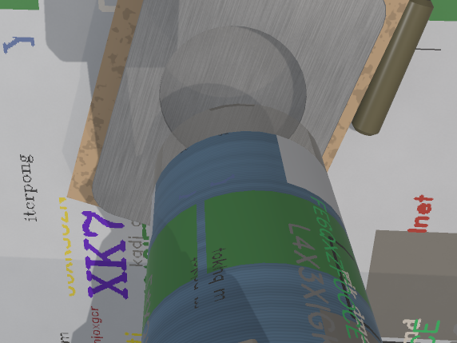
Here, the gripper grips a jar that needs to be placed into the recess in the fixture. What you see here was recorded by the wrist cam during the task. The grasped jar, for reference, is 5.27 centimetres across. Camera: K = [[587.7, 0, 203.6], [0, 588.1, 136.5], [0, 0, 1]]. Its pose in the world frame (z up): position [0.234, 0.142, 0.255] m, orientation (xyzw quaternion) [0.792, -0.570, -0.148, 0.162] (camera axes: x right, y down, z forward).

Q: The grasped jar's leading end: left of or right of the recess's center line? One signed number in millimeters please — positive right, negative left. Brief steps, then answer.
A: Leading end at (237, 171), recess at (232, 98)
Gap along the axis ≈ 40.9 mm
Pushed straight in, it lands at (237, 120)
Its miss has a component of 5.3 px right
Scale that way ≈ 2.66 px/mm
Offset = 5.3 / 2.66 = 2.0 mm
Answer: 2.0
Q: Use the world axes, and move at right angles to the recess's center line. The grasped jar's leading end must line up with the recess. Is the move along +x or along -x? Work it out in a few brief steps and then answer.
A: Move right ≈ -2.0 mm, along [0.32, -0.95, 0.00]
Move farther from the camera ≈ -9.0 mm, along [-0.95, -0.32, 0.00]
x: -2.0 × 0.32 + -9.0 × -0.95 = 7.9 mm
Answer: +x
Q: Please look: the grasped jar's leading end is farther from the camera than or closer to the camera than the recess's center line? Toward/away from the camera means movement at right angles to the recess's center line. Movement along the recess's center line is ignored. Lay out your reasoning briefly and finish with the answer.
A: Leading end at (237, 171), recess at (232, 98)
Gap along the axis ≈ 40.9 mm
Pushed straight in, it lands at (237, 120)
Its miss has a component of 22.1 px farther from the camera
Scale that way ≈ 2.46 px/mm
Offset = 22.1 / 2.46 = 9.0 mm
Answer: Farther
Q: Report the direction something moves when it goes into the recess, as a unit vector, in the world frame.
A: [0.00, 0.00, -1.00]
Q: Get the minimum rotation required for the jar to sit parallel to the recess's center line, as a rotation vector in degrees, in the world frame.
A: [-7, 7, 0]
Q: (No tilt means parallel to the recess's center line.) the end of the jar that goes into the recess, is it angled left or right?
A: left
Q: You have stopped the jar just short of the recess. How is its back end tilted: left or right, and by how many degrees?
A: Right, 4°
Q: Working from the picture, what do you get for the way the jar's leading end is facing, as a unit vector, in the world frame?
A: [0.12, 0.12, -0.99]
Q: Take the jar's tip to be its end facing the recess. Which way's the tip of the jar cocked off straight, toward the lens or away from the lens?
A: Toward
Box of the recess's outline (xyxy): [159, 26, 306, 163]
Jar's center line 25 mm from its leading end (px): (244, 226)
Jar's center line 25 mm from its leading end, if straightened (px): (238, 215)
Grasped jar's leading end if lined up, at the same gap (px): (231, 146)
